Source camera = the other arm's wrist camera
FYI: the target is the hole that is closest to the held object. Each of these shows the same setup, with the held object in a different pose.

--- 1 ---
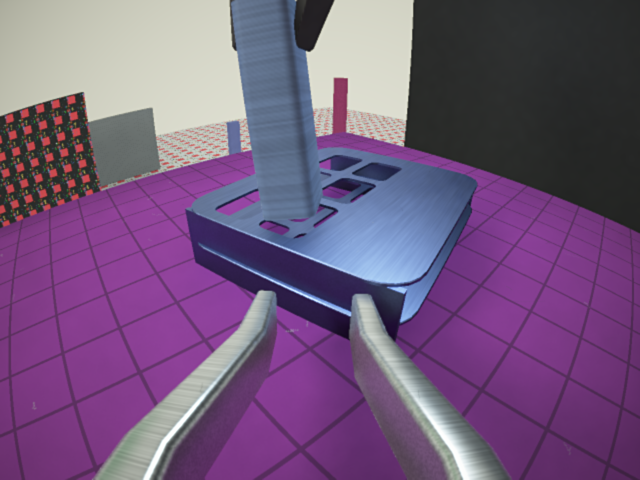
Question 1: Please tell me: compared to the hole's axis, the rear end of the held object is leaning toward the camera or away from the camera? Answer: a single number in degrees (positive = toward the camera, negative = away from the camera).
-6
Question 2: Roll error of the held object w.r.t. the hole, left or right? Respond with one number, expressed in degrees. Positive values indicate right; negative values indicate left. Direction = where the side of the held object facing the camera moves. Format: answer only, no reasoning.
27
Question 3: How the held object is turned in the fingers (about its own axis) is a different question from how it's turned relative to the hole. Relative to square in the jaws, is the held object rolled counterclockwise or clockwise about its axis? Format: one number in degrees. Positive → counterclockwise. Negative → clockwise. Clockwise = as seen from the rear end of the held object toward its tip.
27
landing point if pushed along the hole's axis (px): (295, 215)
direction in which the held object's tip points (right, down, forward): [0.11, 0.90, 0.42]

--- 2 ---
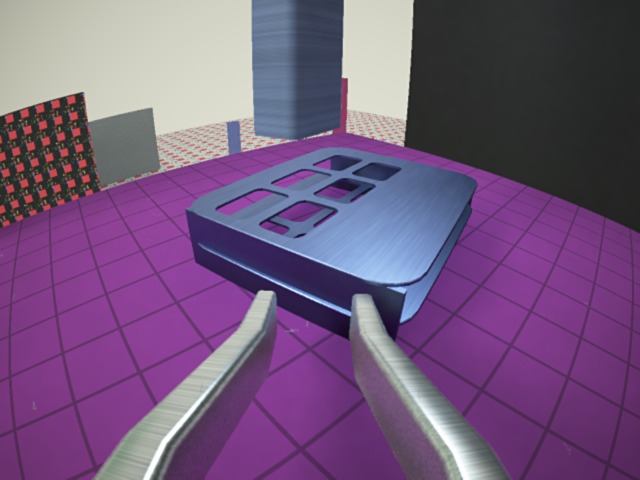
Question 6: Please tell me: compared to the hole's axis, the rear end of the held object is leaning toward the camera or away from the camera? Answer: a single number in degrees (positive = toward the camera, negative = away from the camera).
0
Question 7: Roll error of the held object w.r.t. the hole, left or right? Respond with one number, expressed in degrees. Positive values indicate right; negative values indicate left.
0
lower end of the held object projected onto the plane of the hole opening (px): (300, 217)
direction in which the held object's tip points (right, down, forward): [-0.01, 0.87, 0.50]
